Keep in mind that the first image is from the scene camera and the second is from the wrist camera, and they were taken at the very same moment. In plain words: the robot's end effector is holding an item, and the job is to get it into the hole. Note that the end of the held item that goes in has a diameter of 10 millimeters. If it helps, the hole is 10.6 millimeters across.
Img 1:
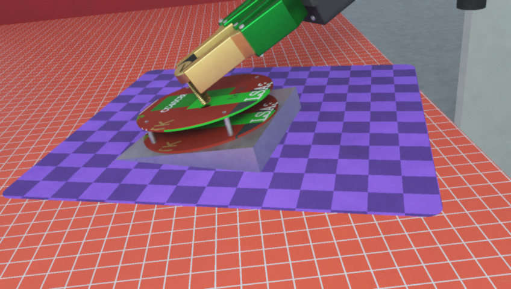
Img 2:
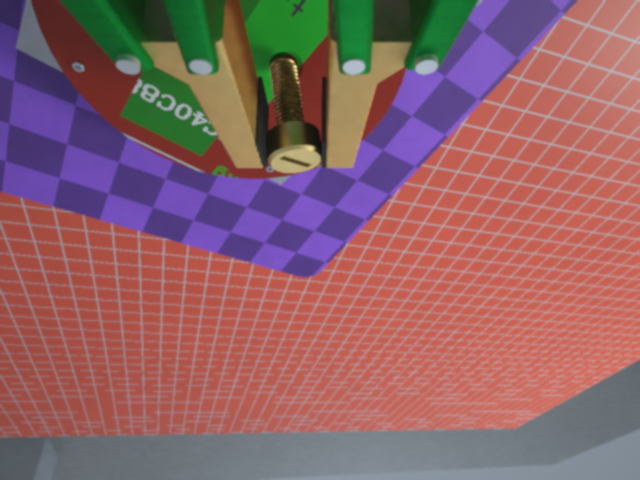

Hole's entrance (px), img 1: [205, 105]
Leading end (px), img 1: [206, 101]
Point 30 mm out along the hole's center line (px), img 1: [195, 73]
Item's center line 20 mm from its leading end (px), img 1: [194, 84]
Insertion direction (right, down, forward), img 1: [0.25, 0.89, 0.39]
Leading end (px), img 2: [282, 66]
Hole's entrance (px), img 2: [283, 66]
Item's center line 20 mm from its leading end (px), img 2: [289, 114]
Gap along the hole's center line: 0.003 m
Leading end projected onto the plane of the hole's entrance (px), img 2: [283, 62]
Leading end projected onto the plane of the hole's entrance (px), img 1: [207, 104]
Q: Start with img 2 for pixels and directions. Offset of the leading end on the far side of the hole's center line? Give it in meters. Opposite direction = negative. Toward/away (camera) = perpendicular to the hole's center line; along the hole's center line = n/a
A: -0.002
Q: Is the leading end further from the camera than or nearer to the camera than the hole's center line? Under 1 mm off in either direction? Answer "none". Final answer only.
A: Nearer
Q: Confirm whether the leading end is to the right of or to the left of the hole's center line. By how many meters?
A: 0.000 m
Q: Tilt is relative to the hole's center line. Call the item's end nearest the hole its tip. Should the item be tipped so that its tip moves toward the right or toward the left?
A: Its tip should move toward the right.
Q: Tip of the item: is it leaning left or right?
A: Left.
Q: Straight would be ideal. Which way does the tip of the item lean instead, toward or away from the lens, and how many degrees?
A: Toward the lens, 17°
